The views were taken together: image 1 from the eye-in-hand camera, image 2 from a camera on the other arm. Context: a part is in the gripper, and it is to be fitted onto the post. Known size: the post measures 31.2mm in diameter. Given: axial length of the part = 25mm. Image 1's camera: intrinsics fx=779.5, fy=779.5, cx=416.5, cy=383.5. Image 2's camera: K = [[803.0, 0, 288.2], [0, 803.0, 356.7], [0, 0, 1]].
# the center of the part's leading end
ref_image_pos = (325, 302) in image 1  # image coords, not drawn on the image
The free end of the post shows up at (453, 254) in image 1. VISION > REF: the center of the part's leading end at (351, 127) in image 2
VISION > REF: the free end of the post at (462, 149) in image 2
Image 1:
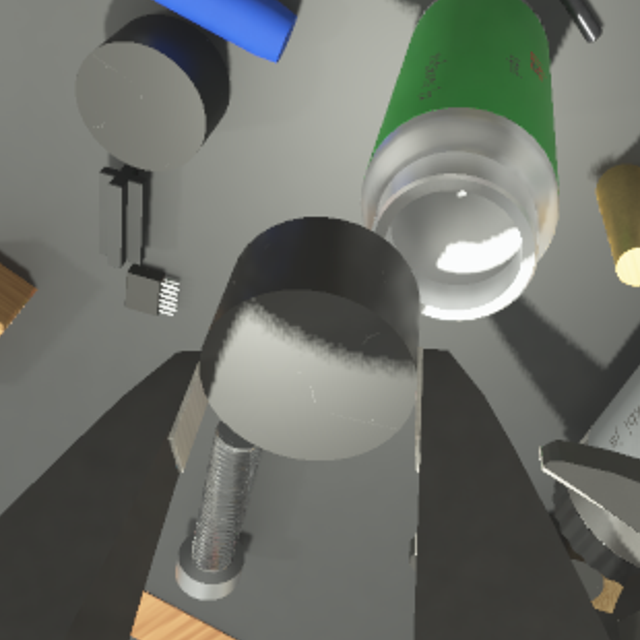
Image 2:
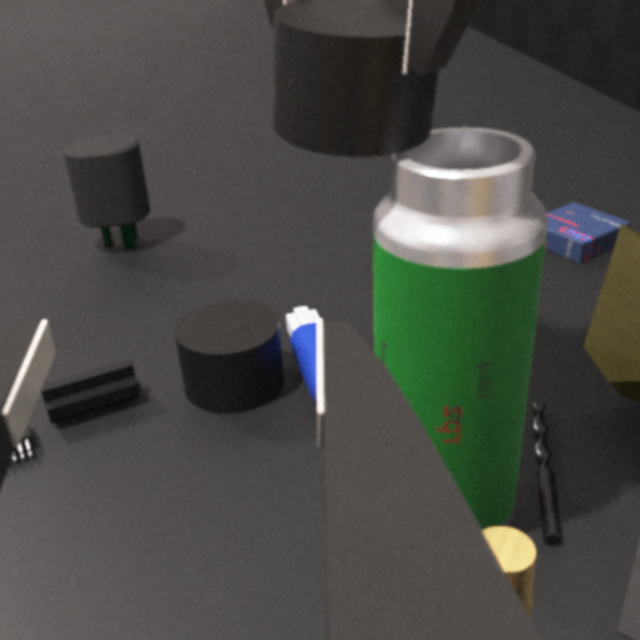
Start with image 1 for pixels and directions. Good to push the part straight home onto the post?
No. Tilt the part's tail end 4° to the left and 3° away from the viewer, pivoting on its leading end. Move the part 0.021 m to the right and 0.016 m toward the viewer. Then slide it straight on.
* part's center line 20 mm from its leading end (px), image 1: (312, 365)
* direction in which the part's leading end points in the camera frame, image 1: [0.02, -0.63, 0.78]
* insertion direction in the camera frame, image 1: [0.10, -0.65, 0.75]
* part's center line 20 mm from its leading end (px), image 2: (357, 38)
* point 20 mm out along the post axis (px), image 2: (467, 55)
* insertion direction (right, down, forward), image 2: [0.07, 0.83, 0.55]
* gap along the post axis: 0.003 m
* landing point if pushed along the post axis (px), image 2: (352, 138)
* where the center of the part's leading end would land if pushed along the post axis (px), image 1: (328, 294)
